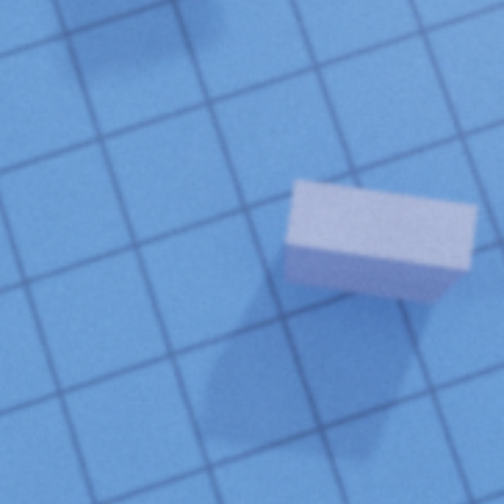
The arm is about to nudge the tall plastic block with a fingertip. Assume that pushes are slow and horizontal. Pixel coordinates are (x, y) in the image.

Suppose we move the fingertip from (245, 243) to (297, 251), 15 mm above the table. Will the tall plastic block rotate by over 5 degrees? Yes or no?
No
